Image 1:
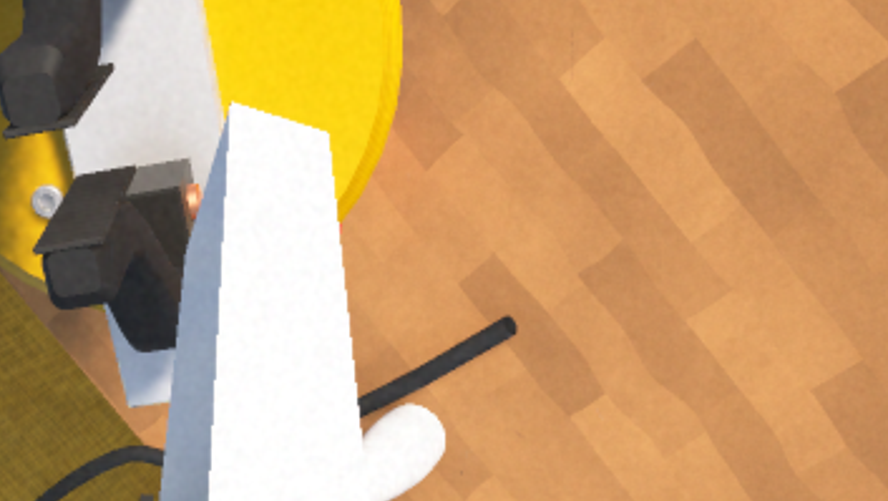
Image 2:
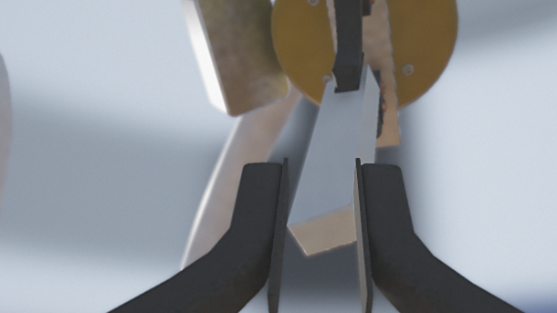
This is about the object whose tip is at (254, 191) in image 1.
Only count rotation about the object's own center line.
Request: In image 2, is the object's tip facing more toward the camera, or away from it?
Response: Toward
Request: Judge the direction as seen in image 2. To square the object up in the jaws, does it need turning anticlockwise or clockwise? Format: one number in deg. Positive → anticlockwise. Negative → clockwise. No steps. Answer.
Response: -17
